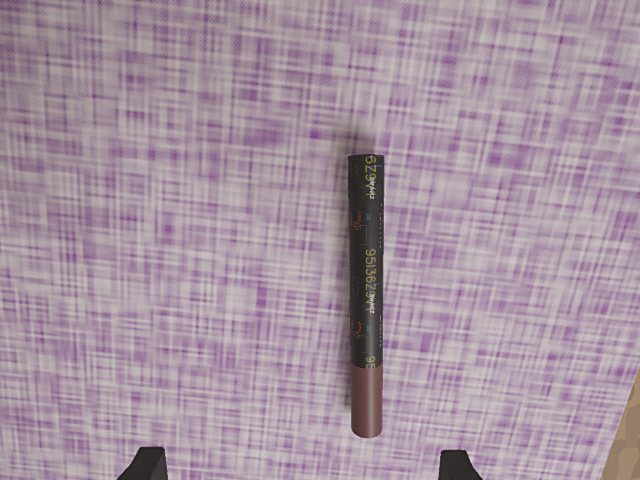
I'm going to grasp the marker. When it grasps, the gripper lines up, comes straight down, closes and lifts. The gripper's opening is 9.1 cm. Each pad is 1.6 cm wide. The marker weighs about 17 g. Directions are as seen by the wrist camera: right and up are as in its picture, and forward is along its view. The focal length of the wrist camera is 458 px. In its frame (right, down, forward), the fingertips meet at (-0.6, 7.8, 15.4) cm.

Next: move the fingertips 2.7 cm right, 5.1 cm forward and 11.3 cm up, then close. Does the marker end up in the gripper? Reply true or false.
true

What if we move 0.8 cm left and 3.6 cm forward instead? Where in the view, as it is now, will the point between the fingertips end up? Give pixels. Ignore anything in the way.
(286, 428)
